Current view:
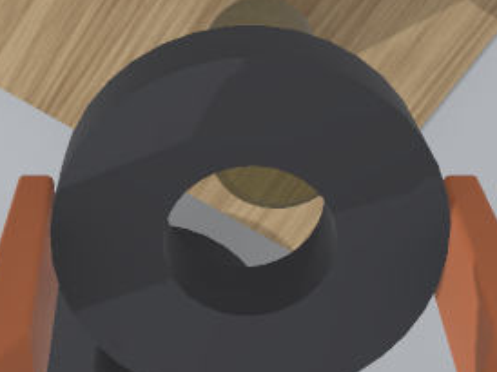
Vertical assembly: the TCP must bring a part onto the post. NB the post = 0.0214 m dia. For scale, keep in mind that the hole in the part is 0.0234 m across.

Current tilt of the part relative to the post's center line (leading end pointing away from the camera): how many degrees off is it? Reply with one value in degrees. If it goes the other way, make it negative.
-1
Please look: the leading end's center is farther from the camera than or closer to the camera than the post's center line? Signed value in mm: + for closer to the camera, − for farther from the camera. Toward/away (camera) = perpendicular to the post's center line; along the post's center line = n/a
-3.8
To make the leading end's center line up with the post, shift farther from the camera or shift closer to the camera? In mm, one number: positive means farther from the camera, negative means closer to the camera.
-3.8
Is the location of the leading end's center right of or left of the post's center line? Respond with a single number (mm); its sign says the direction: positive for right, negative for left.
-6.4
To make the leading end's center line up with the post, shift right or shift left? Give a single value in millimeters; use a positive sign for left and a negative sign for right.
-6.4
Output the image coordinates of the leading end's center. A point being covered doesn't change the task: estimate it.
(244, 198)
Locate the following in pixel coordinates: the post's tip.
(280, 152)
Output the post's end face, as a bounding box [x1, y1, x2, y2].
[222, 98, 338, 203]
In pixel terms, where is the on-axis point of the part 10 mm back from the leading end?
(248, 234)
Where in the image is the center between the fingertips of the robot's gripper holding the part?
(245, 223)
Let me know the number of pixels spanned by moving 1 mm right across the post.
6.7
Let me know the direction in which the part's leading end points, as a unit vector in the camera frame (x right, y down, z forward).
[0.00, -0.40, 0.92]
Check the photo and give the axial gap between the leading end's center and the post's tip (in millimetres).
5.6
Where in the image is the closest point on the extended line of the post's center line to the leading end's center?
(283, 169)
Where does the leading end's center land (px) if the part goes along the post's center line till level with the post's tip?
(241, 181)
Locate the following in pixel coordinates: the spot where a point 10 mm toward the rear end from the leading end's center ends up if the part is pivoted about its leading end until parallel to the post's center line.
(248, 233)
